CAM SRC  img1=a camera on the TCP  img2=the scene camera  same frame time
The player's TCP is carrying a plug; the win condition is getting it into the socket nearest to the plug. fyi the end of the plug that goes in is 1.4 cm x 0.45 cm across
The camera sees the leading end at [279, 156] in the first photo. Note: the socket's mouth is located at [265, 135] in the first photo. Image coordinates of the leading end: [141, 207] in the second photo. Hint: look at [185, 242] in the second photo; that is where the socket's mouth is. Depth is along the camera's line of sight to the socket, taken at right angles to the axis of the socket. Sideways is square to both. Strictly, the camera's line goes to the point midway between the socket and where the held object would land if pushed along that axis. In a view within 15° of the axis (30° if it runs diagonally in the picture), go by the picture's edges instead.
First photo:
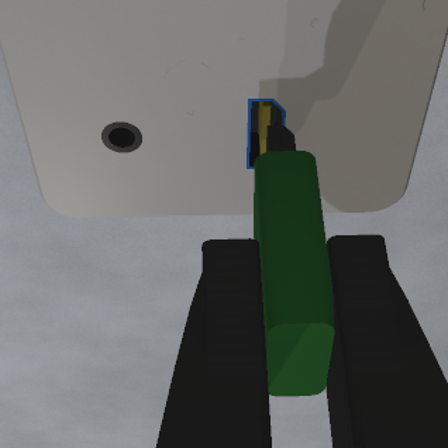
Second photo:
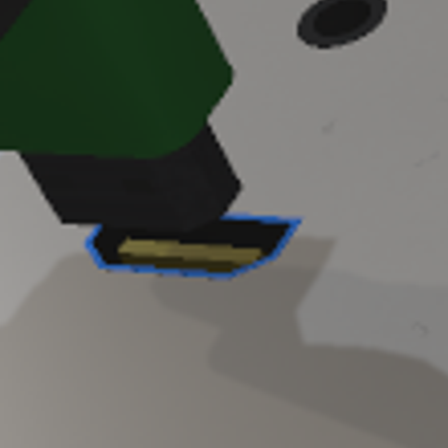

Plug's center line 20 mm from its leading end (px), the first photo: [287, 248]
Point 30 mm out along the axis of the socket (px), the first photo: [276, 274]
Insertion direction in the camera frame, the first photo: [-0.02, -0.81, 0.58]
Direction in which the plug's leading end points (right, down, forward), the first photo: [-0.02, -0.81, 0.58]
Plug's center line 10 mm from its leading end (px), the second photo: [78, 97]
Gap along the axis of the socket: 5.3 mm
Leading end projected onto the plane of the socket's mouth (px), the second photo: [172, 262]
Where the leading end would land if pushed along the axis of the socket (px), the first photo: [277, 134]

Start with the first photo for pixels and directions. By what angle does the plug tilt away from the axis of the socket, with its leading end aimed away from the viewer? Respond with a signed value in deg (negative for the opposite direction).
0.0

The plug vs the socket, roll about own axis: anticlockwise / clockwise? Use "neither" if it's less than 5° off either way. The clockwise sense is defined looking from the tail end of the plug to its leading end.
neither

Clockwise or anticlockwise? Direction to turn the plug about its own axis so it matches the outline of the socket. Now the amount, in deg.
Clockwise, 1.2°

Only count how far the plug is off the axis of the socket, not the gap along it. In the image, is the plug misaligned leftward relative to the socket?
No

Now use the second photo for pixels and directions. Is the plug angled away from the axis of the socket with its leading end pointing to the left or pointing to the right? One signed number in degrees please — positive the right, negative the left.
0.0
